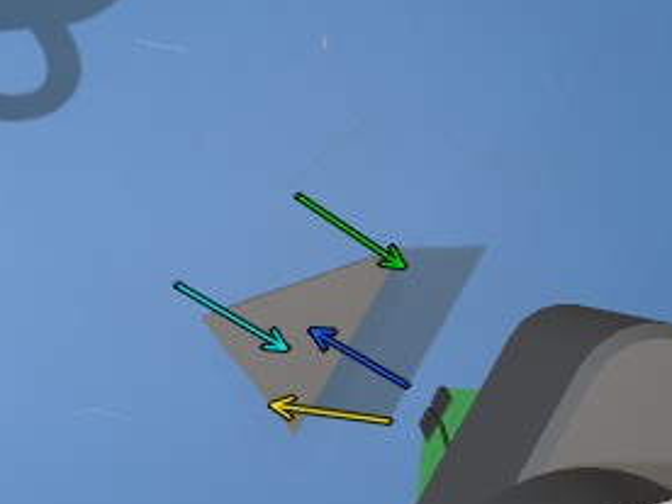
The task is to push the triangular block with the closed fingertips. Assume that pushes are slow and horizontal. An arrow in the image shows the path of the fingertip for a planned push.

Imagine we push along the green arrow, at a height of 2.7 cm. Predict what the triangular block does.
It slides, and turns clockwise by about 20° (seen from above).
